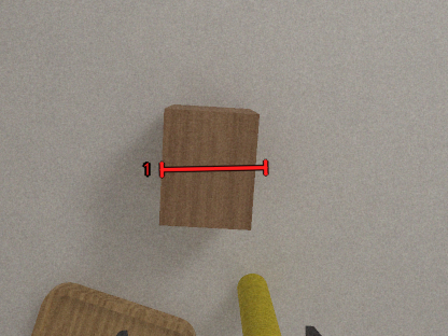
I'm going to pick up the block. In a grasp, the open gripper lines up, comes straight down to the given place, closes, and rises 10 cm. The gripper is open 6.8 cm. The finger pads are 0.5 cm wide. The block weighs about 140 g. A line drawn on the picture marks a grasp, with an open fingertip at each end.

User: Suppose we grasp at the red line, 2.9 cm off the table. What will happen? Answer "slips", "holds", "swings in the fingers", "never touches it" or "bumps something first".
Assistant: holds
